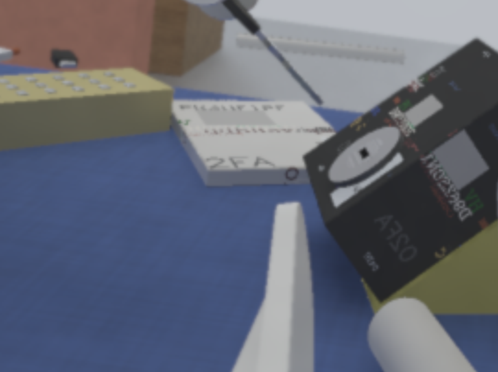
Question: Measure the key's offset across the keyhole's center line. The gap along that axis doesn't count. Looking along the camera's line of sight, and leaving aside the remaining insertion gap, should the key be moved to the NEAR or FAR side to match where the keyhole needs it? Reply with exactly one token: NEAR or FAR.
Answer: FAR

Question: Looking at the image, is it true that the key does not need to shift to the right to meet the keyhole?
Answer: No

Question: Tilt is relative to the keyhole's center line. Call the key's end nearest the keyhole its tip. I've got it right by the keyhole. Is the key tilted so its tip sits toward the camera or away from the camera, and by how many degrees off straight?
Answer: Tip toward the camera, 12.0°

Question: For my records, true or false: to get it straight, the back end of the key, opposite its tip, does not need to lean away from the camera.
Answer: True

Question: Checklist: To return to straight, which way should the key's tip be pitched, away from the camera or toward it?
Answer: The tip should be pitched 12.0° away from the camera.

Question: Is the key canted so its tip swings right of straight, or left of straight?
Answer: Right

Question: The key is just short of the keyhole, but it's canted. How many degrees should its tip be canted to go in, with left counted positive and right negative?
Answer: +7.2°
